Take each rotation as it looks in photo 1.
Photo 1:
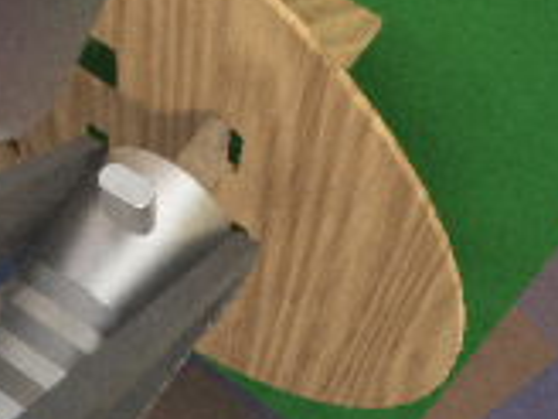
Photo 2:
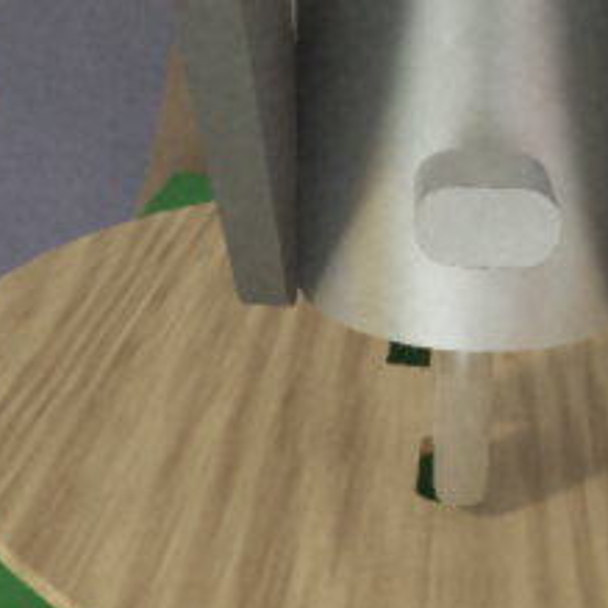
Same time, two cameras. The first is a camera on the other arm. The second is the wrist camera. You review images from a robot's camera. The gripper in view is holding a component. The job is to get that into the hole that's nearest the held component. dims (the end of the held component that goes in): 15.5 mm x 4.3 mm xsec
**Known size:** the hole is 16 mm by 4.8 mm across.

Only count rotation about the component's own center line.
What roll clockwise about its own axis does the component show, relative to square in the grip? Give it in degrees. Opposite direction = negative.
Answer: -3
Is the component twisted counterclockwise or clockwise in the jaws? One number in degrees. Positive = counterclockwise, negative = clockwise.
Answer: 3
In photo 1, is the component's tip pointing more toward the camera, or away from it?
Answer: Away
